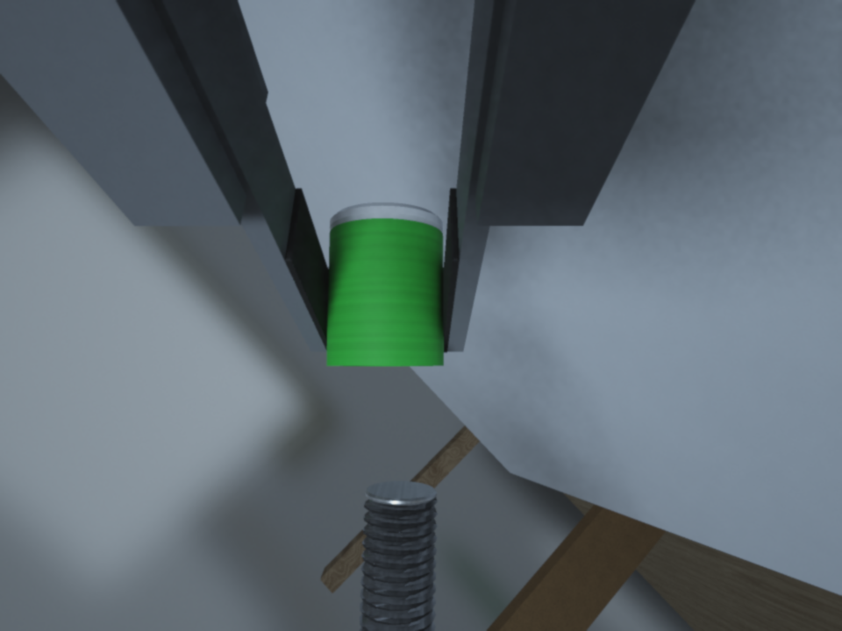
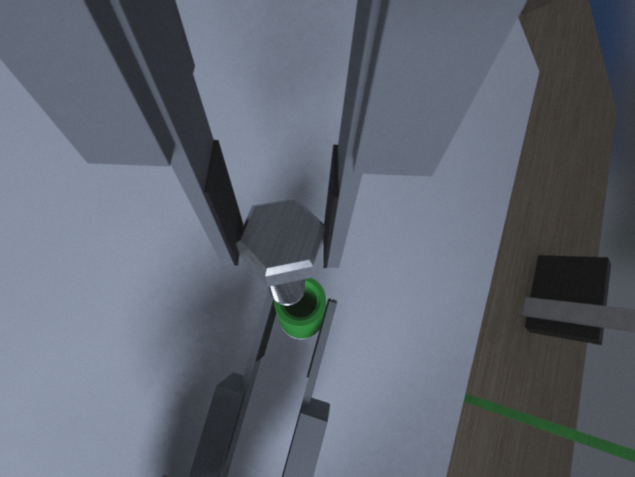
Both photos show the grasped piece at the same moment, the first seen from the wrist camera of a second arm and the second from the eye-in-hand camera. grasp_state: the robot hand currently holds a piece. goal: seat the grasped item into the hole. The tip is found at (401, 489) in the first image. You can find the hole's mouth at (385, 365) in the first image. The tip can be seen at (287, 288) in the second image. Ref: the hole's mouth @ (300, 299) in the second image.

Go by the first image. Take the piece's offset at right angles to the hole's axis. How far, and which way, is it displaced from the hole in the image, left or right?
3.6 mm right
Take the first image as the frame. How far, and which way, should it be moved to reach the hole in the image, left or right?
3.6 mm left
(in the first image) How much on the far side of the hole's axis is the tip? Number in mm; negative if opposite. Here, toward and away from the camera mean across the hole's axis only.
-4.5
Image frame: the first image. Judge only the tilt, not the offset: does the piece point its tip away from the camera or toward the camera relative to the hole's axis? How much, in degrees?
0°
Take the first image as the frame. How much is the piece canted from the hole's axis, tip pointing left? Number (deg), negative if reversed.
-1
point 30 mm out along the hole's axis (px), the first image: (384, 501)
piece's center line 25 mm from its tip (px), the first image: (397, 612)
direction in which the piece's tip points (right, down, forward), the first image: [0.02, -0.99, 0.11]
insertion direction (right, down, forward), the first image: [0.00, -0.99, 0.11]
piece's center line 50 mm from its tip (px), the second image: (281, 237)
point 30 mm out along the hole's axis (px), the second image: (298, 279)
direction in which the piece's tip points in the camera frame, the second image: [-0.04, 0.45, 0.89]
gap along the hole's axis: 26.4 mm
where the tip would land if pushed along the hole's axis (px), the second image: (290, 305)
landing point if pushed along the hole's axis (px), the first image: (401, 365)
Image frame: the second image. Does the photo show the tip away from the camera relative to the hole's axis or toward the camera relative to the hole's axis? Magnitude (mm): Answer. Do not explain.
toward, 2.2 mm
